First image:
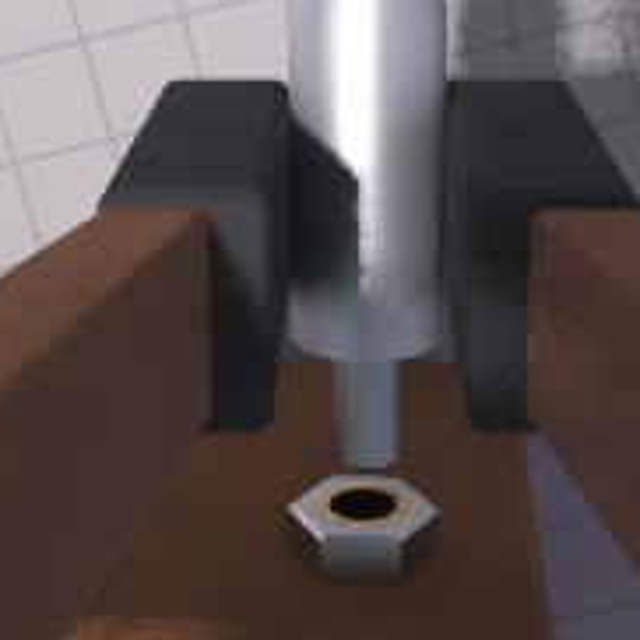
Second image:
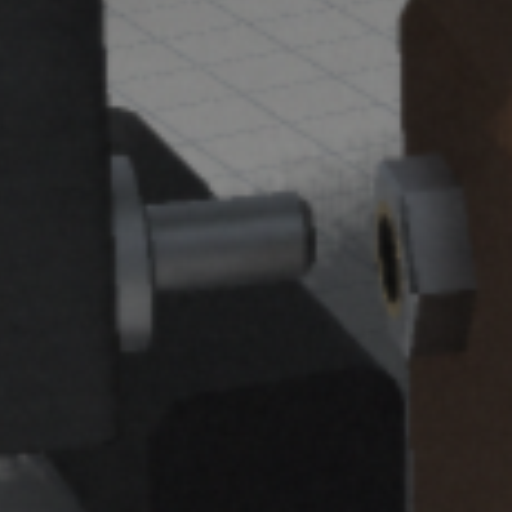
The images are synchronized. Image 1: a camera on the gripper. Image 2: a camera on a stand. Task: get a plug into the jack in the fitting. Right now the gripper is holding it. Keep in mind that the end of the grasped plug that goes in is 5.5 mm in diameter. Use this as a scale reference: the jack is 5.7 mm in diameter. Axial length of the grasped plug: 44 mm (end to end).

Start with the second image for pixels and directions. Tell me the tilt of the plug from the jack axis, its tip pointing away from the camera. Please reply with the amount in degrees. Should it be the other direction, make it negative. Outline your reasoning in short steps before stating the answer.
Tip at (310, 233)
10 mm back along its center line: (150, 250)
If it were straight, that would be at (150, 250)
The difference has a component of 0.0 px toward the camera
At about 2.14 px/mm, that's 0.0 / 2.14 = 0.0 mm
Its back end leans asin(0.0 / 10) = 0° that way
Answer: 0
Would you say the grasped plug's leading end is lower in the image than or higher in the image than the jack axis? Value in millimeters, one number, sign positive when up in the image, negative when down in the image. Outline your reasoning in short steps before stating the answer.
Tip at (310, 233), jack at (389, 259)
Gap along the axis ≈ 4.9 mm
Pushed straight in, it lands at (386, 224)
Its miss has a component of 34.1 px up in the image
Scale that way ≈ 16.12 px/mm
Offset = 34.1 / 16.12 = 2.1 mm
Answer: 2.1
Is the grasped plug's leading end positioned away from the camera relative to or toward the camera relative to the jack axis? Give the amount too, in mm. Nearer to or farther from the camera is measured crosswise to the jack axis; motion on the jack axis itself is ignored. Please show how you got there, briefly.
The second image: tip at (310, 233), jack at (389, 259)
The first image: tip at (366, 462), jack at (363, 504)
Let g be the gap along the axis, d the offset away from the second image's camera, and s the offset downward in the second image
s ≈ -2.1 mm
In the second image it looks 4.7 mm out along the axis: 0.98 g + 0.19 d = 4.7
In the first image it looks 0.3 mm across the axis (right is positive): 0.94 d - 0.33 s = 0.3
Solving: g = 4.9 mm, d = -0.4 mm
Answer: 0.4 mm toward
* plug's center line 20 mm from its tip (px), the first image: (366, 223)
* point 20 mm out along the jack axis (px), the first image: (363, 274)
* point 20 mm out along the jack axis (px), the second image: (70, 293)
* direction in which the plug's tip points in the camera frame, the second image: [0.99, -0.11, 0.10]
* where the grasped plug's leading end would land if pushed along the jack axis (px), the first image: (366, 517)
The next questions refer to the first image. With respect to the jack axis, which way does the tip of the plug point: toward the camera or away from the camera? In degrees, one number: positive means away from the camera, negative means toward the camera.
0
